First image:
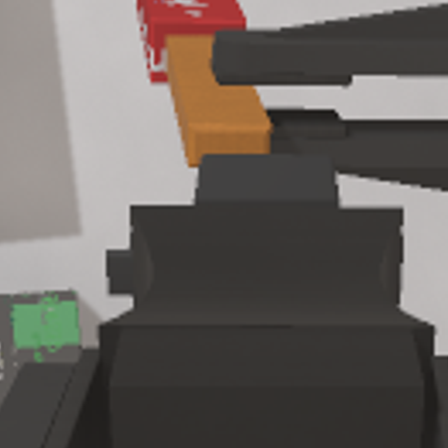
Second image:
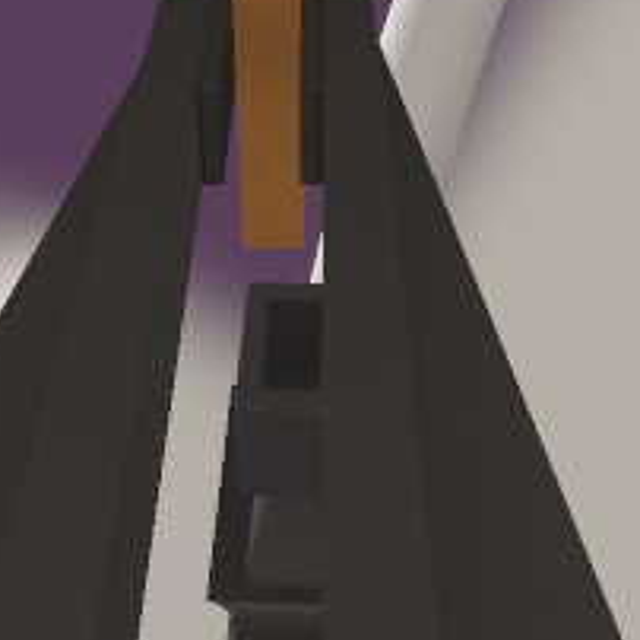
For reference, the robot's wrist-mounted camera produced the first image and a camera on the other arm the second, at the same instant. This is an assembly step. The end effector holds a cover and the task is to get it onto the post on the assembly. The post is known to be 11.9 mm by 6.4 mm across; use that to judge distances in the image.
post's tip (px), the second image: (275, 217)
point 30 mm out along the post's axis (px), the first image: (255, 224)
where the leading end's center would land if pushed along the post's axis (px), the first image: (253, 160)
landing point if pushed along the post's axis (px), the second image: (291, 237)
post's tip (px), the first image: (230, 147)
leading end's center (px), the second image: (293, 342)
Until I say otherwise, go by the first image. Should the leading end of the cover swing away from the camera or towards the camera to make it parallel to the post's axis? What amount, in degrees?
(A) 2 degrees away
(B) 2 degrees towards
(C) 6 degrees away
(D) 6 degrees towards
B
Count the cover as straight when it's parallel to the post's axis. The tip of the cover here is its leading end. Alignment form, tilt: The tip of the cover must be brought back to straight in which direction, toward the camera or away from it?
The tip must be brought back 2° toward the camera.
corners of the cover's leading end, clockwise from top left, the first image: (199, 153), (334, 154), (331, 241), (201, 240)
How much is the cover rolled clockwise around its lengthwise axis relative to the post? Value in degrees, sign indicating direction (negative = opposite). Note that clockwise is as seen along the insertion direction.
-2
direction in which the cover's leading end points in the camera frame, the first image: [-0.03, -0.50, 0.87]
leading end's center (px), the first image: (267, 198)
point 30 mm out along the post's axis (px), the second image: (280, 405)
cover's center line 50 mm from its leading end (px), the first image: (267, 373)
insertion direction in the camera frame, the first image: [-0.16, -0.50, 0.85]
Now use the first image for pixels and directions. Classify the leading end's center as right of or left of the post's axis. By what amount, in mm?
right, 3 mm
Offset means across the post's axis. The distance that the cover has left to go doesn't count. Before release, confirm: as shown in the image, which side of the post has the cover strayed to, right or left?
Right
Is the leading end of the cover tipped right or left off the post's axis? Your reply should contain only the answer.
right
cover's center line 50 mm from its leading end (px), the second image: (299, 562)
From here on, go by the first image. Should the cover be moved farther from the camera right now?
No
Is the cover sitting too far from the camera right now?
Yes
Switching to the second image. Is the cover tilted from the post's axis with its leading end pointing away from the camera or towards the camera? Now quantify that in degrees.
towards, 7 degrees
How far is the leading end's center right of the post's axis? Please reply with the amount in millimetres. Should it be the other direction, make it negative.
2
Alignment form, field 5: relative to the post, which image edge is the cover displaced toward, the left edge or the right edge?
Right edge
